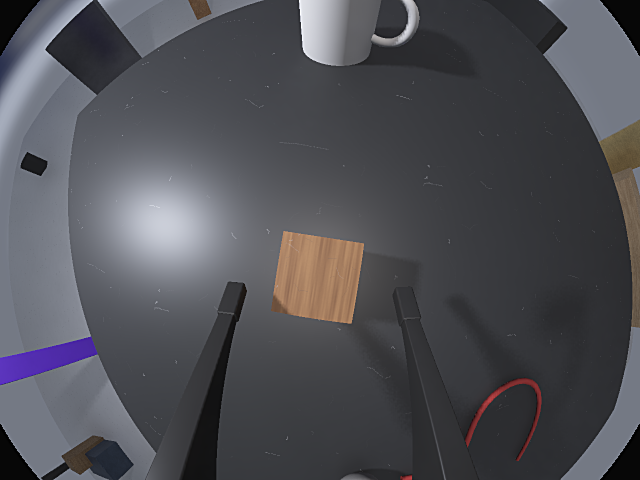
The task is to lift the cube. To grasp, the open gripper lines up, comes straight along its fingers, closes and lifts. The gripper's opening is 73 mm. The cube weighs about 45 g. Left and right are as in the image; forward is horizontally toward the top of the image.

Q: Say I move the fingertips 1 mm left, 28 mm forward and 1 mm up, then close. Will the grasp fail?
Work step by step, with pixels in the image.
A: Open fingertips: [244, 229] and [392, 233]
Their height above the table: 51 mm
Way in: clear.
Between the pads: nothing. They close 9 mm to the side of it.
Answer: Yes
